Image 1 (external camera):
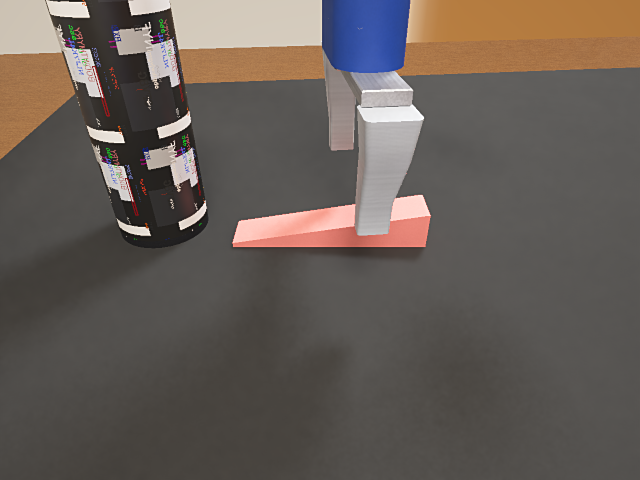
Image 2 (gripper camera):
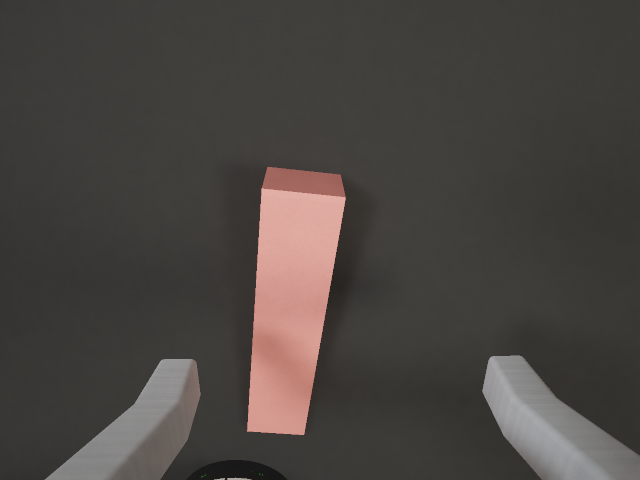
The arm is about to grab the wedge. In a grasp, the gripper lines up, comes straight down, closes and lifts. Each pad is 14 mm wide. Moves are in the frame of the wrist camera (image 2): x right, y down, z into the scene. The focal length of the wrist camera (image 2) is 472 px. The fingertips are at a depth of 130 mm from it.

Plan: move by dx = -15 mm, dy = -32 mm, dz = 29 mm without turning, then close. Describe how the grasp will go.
It's held firmly, and lifts cleanly.

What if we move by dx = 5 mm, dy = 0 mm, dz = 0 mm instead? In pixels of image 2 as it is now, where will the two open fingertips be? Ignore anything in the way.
(216, 379) and (503, 375)

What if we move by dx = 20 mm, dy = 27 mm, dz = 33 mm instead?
(282, 428) and (510, 425)

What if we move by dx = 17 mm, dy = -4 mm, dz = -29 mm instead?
(245, 401) and (614, 396)
